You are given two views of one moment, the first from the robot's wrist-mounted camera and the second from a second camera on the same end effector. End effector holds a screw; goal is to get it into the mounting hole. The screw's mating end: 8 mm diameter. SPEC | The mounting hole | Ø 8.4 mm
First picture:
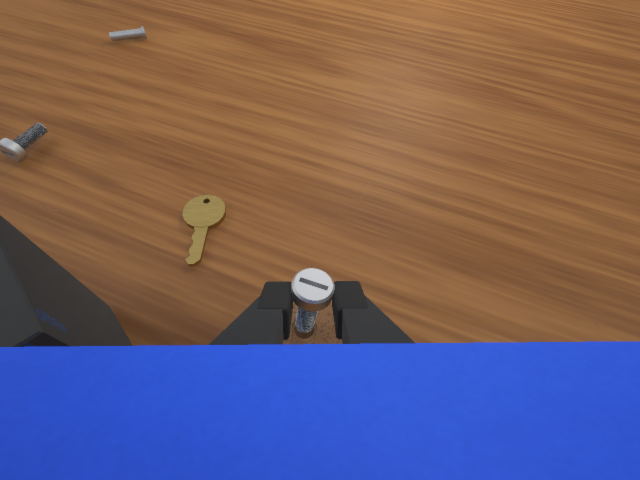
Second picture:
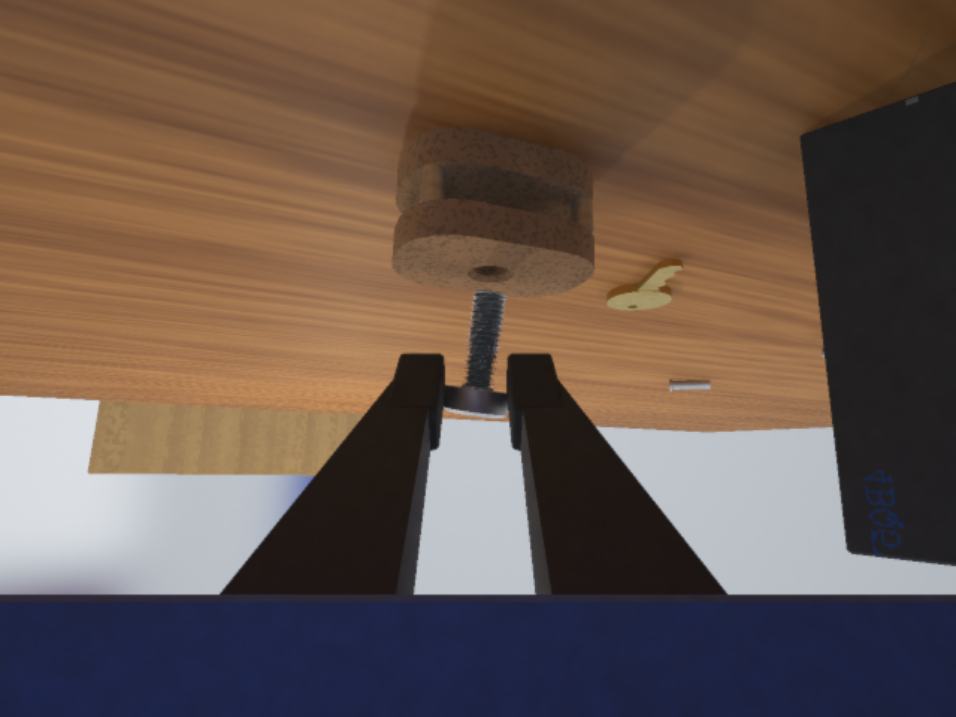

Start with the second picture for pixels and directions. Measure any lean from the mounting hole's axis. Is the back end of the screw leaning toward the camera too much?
No

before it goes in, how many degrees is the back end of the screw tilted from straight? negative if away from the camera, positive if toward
-9°

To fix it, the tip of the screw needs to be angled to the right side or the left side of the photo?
It needs to be angled to the left side.

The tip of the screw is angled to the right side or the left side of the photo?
It is angled to the right side.
